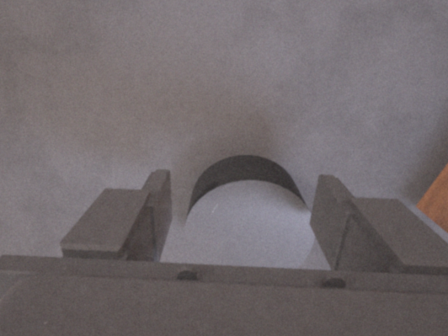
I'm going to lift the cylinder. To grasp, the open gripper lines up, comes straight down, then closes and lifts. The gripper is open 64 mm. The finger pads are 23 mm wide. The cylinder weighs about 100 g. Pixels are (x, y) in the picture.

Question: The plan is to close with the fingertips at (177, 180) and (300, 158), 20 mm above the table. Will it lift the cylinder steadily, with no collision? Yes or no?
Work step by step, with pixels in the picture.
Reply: Way in: clear.
The fingers overlap it by 12 mm from their tips.
They meet a corner or a slope.
That's too steep for friction to hold.
Answer: No
